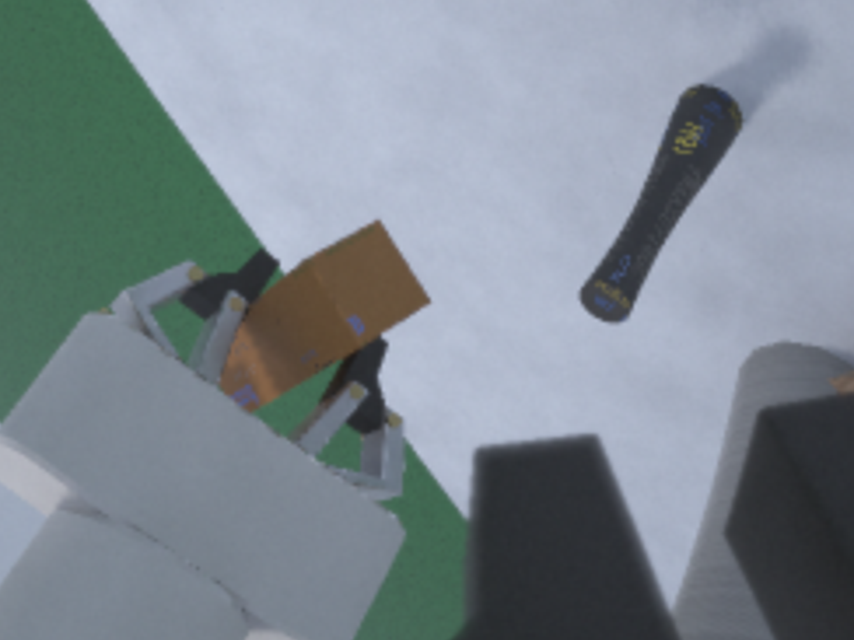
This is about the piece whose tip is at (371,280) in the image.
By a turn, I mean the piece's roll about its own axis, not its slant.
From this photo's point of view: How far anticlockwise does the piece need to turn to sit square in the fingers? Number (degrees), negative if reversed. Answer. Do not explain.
25
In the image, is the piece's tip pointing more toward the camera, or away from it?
toward
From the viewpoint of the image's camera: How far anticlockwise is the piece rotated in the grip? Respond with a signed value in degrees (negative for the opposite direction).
-25
